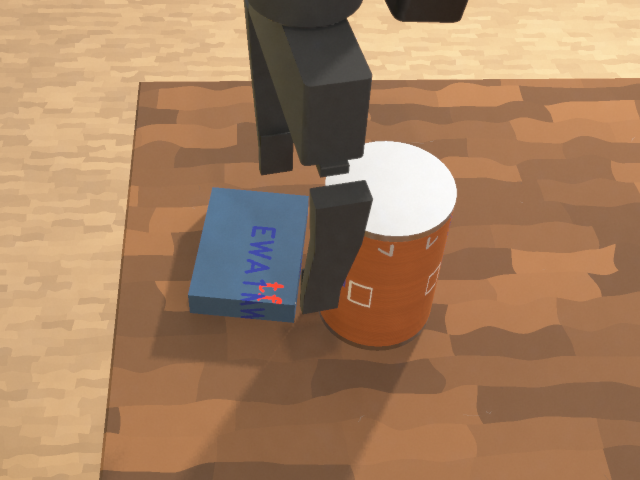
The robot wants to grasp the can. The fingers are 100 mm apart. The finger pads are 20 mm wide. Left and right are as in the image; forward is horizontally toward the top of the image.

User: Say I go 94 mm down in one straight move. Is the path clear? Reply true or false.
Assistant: false
